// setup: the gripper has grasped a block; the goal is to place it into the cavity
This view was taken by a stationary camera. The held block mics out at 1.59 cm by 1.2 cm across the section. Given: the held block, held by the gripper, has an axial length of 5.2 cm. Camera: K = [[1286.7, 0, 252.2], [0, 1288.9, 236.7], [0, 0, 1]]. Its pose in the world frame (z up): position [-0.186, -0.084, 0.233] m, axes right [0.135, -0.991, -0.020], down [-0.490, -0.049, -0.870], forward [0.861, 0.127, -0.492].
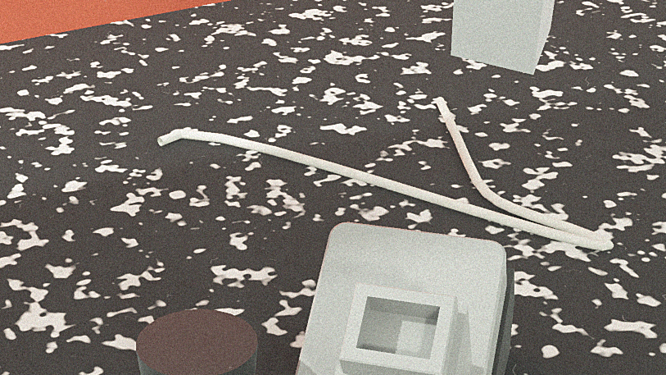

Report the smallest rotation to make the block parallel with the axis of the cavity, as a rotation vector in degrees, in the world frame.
[-4, -5, -2]

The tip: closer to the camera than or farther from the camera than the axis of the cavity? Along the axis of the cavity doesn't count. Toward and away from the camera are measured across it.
Farther

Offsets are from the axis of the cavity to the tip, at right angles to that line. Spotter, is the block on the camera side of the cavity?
No

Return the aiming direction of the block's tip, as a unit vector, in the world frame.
[0.46, -0.01, -0.89]

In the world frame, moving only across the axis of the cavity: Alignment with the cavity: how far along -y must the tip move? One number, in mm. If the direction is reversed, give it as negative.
-24.2

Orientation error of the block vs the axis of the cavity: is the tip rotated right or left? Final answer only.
Left

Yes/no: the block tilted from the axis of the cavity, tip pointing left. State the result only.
Yes

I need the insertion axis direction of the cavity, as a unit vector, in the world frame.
[0.53, -0.09, -0.84]

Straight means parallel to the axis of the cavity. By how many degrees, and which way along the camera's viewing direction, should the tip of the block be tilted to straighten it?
4° away from the camera

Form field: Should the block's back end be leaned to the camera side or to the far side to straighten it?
The back end should be leaned 4° to the camera side.

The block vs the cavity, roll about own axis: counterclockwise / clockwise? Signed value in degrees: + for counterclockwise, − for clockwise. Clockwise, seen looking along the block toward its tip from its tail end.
-8

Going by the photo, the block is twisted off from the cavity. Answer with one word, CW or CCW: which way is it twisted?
CW

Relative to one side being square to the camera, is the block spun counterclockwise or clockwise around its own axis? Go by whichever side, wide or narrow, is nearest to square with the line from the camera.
Clockwise
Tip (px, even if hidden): [500, 43]
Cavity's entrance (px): [398, 327]
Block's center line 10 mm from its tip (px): [504, 7]
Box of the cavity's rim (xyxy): [355, 296, 440, 359]
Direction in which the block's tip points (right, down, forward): [0.09, 0.55, 0.83]
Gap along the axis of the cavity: 76.9 mm
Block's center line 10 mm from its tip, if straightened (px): [500, 10]
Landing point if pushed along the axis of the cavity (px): [503, 236]
